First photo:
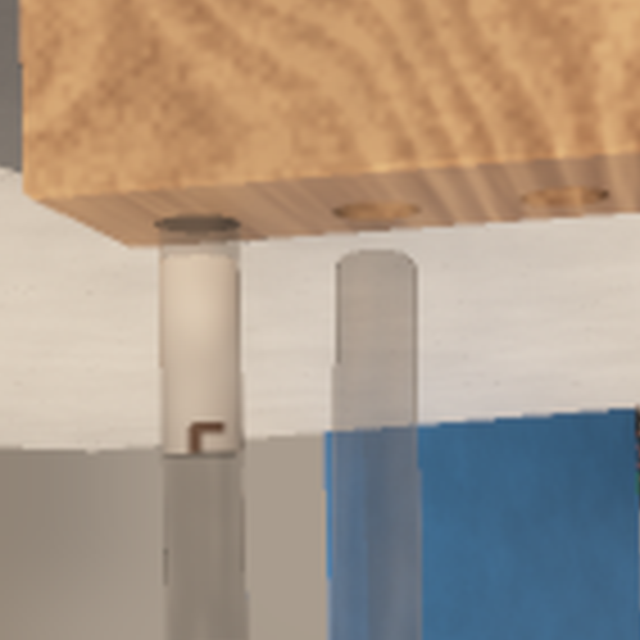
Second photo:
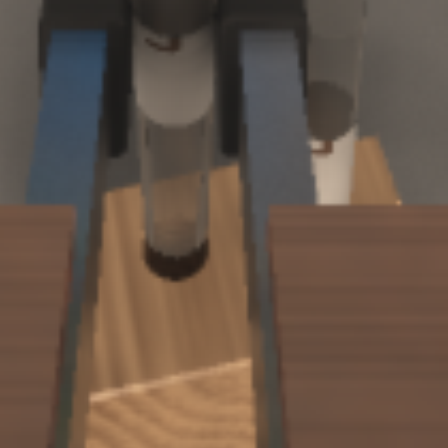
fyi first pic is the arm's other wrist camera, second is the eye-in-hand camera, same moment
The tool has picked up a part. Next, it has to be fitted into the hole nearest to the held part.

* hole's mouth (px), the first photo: (376, 211)
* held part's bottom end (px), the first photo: (376, 262)
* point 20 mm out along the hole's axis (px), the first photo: (381, 376)
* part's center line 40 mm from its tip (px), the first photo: (376, 595)
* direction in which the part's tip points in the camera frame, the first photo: [0.00, -0.97, 0.24]
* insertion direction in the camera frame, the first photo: [-0.03, -1.00, 0.06]
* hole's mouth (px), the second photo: (175, 247)
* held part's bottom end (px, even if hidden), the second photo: (175, 226)
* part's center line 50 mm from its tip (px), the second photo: (174, 79)
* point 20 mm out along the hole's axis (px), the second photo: (171, 175)
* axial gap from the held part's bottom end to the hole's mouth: 6.2 mm
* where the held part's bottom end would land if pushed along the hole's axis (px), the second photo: (177, 247)
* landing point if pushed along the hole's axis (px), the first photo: (375, 211)

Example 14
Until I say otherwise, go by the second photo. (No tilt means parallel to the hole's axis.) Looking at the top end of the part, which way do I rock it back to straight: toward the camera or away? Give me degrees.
Away from the camera, 10.1°

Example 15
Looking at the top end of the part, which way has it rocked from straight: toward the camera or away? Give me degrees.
Toward the camera, 10.1°
